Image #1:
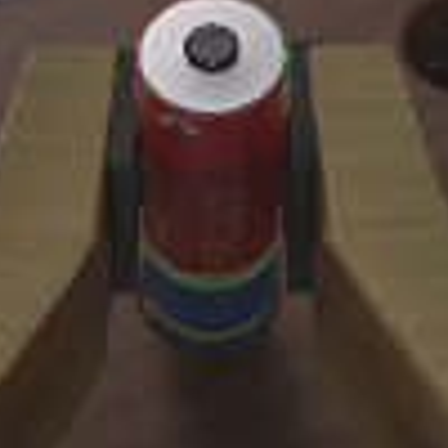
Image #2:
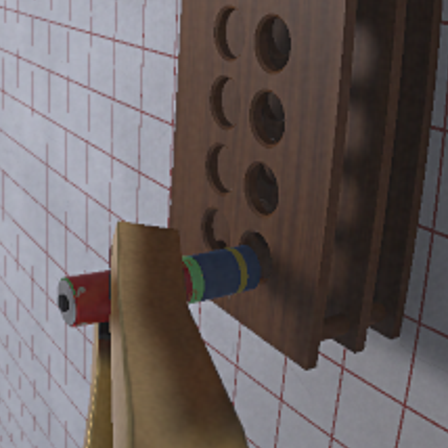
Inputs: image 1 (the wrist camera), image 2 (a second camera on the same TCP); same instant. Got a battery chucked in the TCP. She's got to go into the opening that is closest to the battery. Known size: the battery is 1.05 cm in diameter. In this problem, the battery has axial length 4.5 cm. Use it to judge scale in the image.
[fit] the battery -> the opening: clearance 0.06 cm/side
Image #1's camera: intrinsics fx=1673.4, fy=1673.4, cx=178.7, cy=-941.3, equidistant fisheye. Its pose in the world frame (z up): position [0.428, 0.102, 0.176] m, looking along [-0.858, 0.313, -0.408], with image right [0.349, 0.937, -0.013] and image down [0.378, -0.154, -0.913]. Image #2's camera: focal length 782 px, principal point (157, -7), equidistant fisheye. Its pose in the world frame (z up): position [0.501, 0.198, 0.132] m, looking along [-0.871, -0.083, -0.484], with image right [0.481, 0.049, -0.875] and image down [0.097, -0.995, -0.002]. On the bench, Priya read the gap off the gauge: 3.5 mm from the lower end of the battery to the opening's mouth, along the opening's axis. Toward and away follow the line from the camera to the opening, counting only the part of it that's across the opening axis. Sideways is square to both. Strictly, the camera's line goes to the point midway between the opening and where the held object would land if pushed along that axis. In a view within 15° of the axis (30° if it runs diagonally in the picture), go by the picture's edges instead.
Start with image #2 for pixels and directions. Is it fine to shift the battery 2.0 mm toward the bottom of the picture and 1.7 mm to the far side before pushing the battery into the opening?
Not yet. That move goes the wrong way. Shift the battery 2.0 mm toward the top of the picture and 1.7 mm to the far side. Then guide it straight in.

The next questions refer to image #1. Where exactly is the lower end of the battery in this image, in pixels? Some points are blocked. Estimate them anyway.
(211, 303)

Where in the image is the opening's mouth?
(210, 292)

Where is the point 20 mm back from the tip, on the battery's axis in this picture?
(211, 207)

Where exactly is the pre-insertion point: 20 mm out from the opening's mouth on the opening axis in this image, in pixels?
(210, 198)

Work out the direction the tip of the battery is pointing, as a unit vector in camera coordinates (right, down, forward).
[0.01, 0.91, 0.41]

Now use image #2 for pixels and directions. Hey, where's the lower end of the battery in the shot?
(248, 267)

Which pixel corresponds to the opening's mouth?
(254, 257)

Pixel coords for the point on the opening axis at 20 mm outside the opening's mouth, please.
(179, 272)

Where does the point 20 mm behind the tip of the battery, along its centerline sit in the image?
(171, 283)

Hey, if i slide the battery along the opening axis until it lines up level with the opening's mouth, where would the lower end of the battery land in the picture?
(260, 264)

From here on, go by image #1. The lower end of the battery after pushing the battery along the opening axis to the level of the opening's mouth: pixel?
(211, 317)
